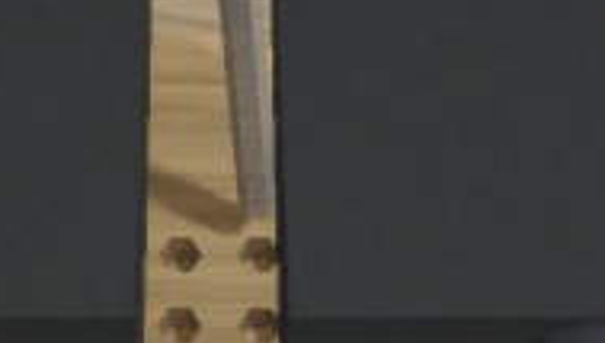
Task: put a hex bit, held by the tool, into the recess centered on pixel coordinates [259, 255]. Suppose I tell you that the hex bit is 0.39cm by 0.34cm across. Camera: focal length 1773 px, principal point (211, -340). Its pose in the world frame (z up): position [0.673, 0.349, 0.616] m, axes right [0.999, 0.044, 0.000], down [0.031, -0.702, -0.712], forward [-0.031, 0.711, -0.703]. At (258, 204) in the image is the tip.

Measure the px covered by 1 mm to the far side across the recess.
9.6
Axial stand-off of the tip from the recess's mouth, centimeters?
0.50 cm
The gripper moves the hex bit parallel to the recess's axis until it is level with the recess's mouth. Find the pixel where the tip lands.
(257, 229)
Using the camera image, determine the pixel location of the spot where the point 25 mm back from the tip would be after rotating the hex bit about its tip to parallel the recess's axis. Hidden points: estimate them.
(263, 62)
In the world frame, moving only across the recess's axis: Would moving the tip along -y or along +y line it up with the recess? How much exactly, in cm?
-y, 0.27 cm
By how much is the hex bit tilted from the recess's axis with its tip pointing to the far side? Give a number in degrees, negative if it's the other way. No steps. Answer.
-5.6
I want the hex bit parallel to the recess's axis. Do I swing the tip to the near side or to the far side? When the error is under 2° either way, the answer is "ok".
far side
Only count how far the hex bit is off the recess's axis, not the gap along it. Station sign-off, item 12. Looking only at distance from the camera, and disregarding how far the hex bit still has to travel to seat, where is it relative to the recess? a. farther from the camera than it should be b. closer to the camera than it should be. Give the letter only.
a
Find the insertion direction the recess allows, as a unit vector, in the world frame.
[0.00, 0.00, -1.00]
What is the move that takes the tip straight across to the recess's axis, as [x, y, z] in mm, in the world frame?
[0.2, -2.7, 0.0]
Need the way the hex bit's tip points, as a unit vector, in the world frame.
[0.07, -0.10, -0.99]
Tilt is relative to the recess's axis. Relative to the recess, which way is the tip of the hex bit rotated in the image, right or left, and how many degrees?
Right, 4.3 degrees
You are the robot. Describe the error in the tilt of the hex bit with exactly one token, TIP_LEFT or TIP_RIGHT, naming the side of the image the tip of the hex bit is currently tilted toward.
TIP_RIGHT
